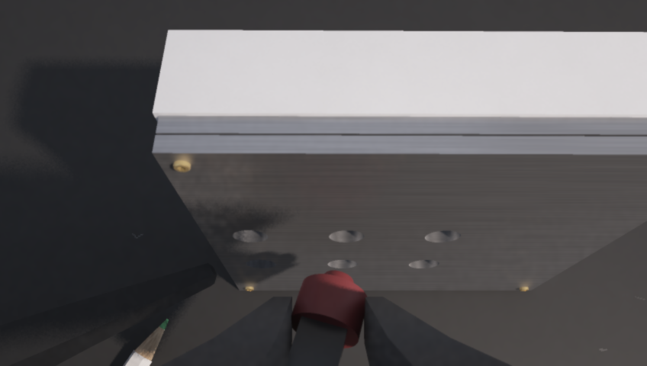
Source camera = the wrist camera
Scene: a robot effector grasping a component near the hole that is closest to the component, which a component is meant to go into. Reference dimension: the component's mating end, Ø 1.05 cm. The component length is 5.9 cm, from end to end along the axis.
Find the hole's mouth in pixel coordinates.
(346, 236)
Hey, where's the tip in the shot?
(338, 278)
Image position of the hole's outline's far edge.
(346, 242)
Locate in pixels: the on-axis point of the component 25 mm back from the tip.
(317, 350)
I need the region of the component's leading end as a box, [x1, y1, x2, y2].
[324, 270, 353, 287]
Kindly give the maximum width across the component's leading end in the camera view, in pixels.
30 px
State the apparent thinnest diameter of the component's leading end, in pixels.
15 px
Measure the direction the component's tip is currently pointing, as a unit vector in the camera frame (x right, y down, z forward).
[0.27, -0.72, 0.64]
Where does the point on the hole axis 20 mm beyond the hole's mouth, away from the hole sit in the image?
(348, 296)
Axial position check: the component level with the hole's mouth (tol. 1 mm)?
No
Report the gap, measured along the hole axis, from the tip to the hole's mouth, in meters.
0.0135 m
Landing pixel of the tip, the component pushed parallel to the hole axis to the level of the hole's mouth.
(338, 239)
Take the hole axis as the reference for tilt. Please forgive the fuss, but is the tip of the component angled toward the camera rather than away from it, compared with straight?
No
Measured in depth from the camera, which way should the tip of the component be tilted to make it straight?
Toward the camera
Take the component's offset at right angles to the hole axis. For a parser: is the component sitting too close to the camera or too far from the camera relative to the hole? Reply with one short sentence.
It is too far from the camera.
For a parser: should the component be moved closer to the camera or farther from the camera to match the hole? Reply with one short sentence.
It should be moved closer to the camera.
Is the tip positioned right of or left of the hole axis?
Left
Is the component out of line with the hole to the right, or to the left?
left
